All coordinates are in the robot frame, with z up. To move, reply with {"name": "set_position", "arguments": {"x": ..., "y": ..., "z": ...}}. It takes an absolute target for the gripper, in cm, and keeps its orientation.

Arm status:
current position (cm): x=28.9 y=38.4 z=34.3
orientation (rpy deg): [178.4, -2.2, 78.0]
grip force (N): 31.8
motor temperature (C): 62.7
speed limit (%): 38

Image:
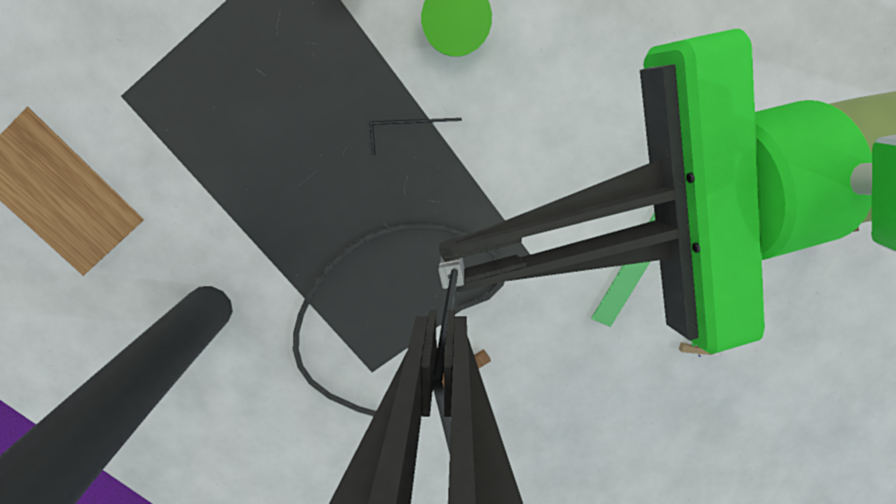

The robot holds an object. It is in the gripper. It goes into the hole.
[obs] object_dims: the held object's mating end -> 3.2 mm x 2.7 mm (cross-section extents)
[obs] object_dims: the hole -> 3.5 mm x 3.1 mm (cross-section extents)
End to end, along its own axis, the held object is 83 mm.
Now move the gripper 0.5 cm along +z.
{"name": "set_position", "arguments": {"x": 28.9, "y": 38.4, "z": 34.8}}
